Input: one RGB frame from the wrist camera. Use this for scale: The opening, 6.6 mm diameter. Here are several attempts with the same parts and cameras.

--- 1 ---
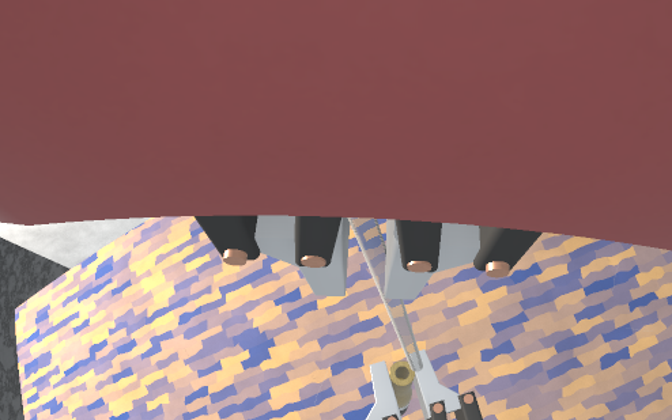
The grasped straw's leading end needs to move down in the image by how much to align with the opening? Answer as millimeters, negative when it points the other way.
2.6
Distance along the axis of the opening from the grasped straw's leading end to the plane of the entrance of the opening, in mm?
Can't tell exactly from nearly end-on: about 1 to 24 mm. A side view would settle it.

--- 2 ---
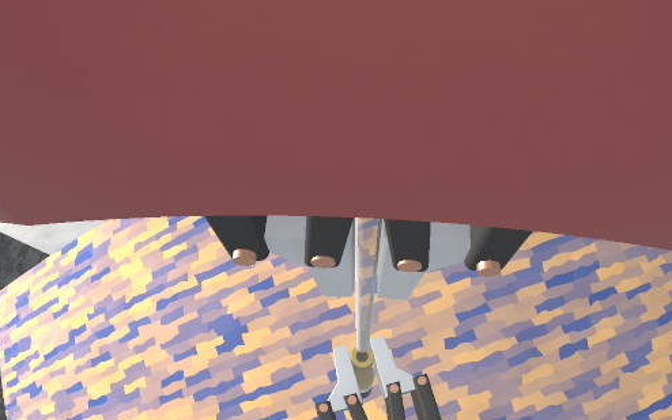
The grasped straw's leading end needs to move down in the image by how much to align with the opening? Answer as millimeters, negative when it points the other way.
0.0
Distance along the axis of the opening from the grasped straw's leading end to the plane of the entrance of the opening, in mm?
Can't tell exactly from nearly end-on: about 20 to 45 mm. A side view would settle it.

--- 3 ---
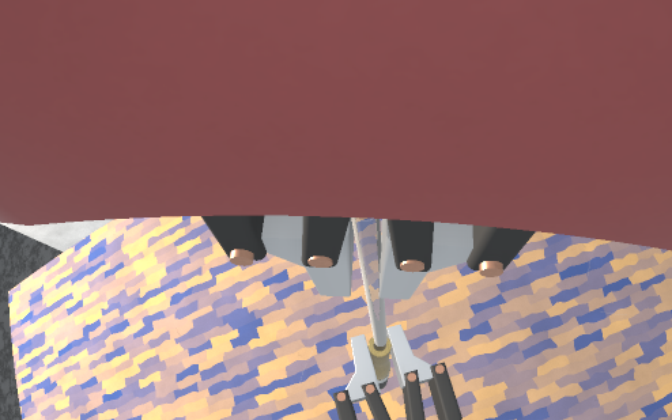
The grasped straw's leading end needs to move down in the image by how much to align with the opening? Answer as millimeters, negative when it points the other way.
-2.6
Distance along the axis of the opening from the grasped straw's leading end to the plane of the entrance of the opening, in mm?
Can't tell exactly from nearly end-on: about 19 to 44 mm. A side view would settle it.

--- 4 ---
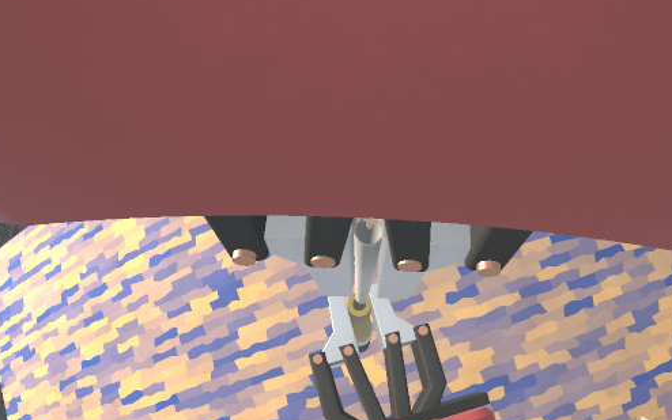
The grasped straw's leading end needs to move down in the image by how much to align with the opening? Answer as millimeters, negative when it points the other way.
2.1
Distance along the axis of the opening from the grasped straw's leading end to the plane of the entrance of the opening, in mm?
Can't tell exactly from nearly end-on: about 1 to 25 mm. A side view would settle it.

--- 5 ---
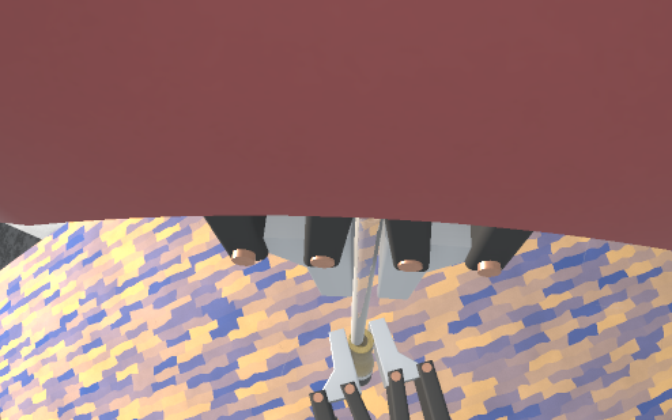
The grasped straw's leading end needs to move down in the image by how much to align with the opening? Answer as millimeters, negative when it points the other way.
0.8
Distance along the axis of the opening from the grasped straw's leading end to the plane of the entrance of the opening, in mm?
Can't tell exactly from nearly end-on: about 0 to 20 mm. A side view would settle it.

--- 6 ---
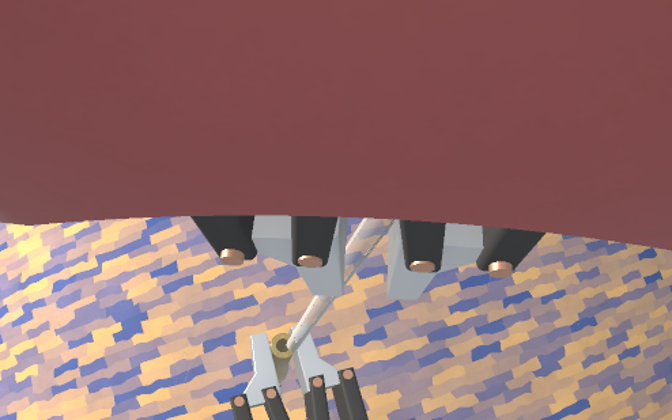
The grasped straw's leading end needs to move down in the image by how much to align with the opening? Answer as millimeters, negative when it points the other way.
-0.1
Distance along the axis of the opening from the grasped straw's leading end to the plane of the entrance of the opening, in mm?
Can't tell exactly from nearly end-on: about 0 to 22 mm. A side view would settle it.

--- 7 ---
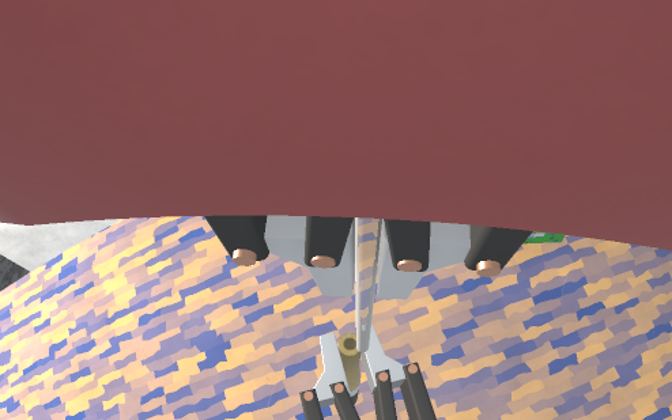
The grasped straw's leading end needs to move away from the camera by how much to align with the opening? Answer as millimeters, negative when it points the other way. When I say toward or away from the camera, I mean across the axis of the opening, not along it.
4.3
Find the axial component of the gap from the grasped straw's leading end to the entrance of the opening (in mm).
11.4

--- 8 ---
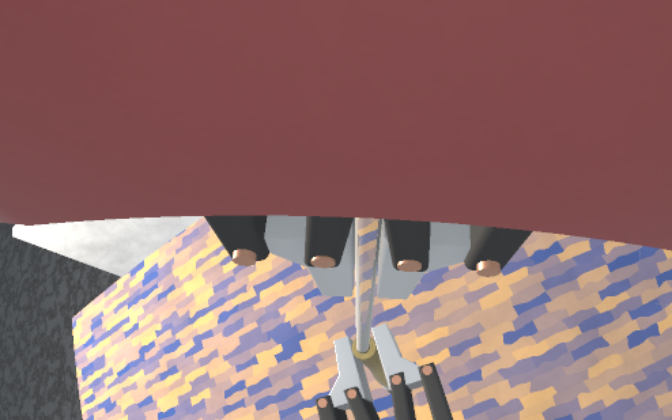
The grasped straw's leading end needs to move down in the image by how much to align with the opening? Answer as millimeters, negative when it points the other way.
-1.4
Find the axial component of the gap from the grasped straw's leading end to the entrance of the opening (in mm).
6.9
